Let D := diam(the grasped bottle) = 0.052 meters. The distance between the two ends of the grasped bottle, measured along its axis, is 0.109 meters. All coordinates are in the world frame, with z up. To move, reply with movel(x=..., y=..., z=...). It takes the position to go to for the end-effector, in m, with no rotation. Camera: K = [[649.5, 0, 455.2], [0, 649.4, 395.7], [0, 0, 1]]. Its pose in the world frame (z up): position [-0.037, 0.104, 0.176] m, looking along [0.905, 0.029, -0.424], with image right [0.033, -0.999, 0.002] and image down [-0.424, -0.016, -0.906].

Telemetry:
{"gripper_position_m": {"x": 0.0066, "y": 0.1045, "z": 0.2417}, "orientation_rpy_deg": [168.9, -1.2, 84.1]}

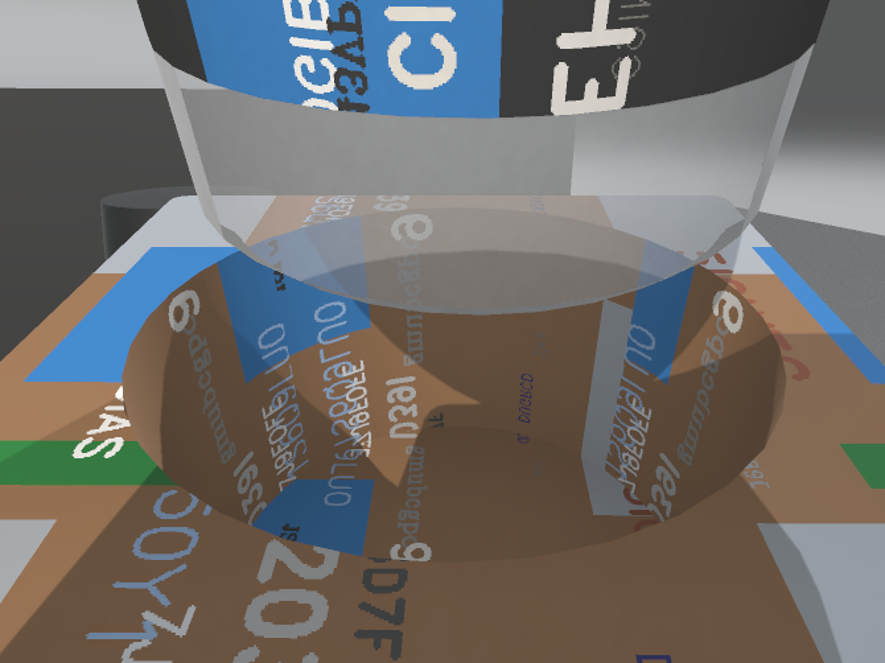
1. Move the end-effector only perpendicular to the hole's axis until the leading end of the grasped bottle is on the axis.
movel(x=-0.0021, y=0.1065, z=0.2400)

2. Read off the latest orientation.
[168.9, -1.2, 84.1]
